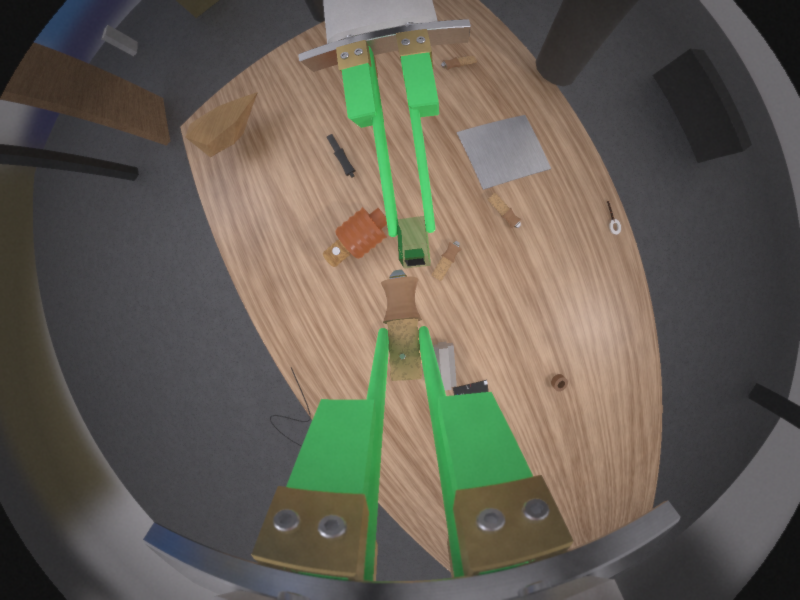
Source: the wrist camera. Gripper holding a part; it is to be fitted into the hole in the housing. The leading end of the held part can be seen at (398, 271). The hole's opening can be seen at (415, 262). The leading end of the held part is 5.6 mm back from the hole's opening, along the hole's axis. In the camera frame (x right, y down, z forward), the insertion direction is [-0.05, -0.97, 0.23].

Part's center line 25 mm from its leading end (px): (402, 317)
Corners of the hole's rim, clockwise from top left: (404, 260), (422, 258), (425, 264), (408, 266)
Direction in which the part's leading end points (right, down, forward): [-0.06, -0.96, 0.26]
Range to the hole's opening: 15.2 cm
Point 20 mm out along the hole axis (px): (417, 298)
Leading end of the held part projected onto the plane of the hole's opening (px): (398, 261)
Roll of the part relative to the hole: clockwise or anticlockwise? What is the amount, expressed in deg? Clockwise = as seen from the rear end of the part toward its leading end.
Unclear from this view: probably between 11° clockwise and 19° anticlockwise. I'd look again from closer, or from another side.
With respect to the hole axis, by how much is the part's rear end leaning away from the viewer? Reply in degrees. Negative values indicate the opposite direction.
-2
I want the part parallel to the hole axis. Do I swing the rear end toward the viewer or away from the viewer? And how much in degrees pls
2° away
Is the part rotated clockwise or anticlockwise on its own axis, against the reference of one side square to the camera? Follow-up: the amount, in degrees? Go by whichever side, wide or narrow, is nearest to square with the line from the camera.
Unclear from this view: probably between 6° clockwise and 23° anticlockwise. I'd look again from closer, or from another side.
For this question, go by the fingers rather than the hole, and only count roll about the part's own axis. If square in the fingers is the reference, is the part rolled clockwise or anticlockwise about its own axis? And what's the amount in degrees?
Unclear from this view: somewhere between 7° anticlockwise and 36° anticlockwise. I'd look again from closer, or from another side.
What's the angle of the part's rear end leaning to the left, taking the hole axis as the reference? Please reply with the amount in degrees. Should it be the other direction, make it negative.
-1
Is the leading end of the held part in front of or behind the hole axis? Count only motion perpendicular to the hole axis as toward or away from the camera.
In front
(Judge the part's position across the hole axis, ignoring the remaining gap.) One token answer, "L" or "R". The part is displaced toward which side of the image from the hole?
L
